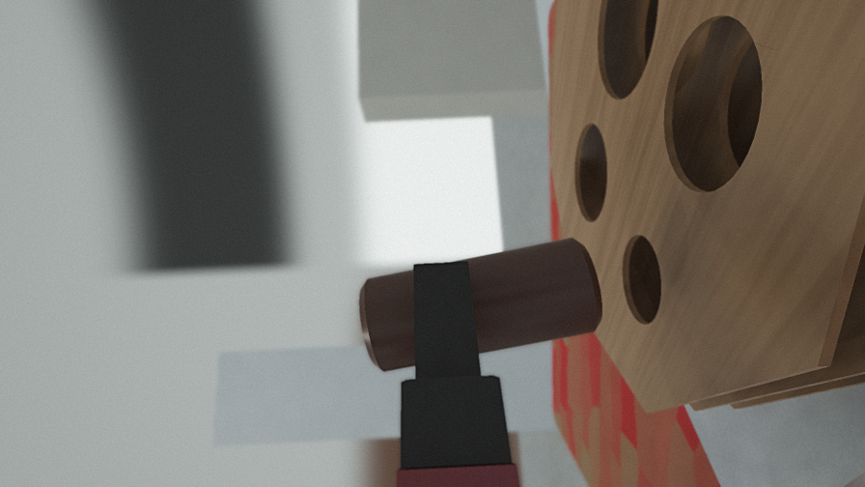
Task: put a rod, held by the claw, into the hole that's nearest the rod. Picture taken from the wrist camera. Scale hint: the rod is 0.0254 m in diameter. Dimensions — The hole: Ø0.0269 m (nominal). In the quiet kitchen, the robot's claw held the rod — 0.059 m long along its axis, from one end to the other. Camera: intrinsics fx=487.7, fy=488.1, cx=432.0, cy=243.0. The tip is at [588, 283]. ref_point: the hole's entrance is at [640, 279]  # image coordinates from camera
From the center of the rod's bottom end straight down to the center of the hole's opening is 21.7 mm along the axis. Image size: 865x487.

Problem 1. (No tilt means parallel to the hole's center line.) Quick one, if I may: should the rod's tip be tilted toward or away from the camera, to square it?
Away

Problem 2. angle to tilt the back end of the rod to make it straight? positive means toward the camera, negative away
+4°

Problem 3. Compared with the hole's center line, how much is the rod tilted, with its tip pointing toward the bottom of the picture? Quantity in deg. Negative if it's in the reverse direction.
-8

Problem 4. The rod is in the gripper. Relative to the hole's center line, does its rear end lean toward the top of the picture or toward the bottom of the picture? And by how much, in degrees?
8° down

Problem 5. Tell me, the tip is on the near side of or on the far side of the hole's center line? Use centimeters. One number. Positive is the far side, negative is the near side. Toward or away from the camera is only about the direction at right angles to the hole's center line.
-1.87

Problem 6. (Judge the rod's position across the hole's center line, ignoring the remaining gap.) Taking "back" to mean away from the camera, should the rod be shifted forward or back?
back
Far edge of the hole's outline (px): [622, 280]
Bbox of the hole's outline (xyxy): [622, 234, 661, 324]
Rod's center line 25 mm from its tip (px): [494, 301]
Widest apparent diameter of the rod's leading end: 82 px
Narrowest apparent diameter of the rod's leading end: 19 px
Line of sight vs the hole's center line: 67°
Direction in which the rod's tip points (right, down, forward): [0.98, -0.20, -0.05]
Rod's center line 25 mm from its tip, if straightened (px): [493, 287]
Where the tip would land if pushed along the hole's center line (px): [670, 279]
